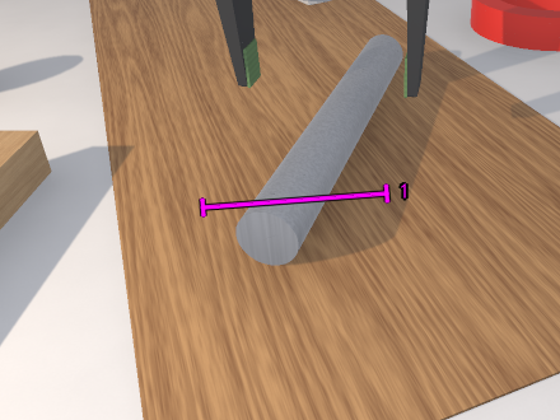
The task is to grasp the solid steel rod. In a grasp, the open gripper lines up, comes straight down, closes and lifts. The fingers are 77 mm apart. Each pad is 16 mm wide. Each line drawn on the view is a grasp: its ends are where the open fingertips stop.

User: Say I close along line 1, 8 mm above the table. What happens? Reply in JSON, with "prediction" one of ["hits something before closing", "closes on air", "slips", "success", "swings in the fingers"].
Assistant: {"prediction": "swings in the fingers"}
